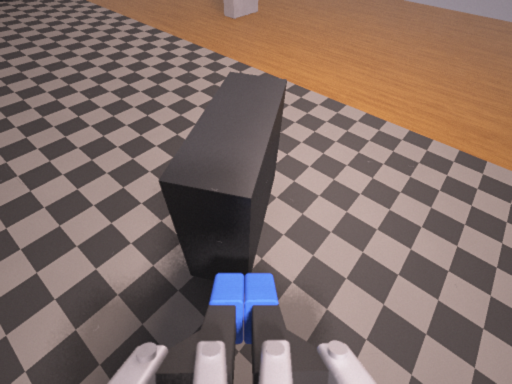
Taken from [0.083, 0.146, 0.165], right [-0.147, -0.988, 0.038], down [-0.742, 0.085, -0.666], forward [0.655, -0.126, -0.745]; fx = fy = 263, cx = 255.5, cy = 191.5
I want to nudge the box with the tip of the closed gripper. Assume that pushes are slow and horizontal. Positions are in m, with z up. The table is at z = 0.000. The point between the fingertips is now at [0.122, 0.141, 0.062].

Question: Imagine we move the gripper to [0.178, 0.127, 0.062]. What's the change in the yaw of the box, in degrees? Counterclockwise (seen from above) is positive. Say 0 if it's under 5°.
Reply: 9
